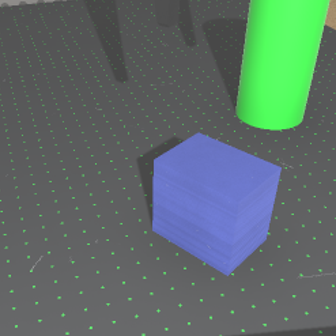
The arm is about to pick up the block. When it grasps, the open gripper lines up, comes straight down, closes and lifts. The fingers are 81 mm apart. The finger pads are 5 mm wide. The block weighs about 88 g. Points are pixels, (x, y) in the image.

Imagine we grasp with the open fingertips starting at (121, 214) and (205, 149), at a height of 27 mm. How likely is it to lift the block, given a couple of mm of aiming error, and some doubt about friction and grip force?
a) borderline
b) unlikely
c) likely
a
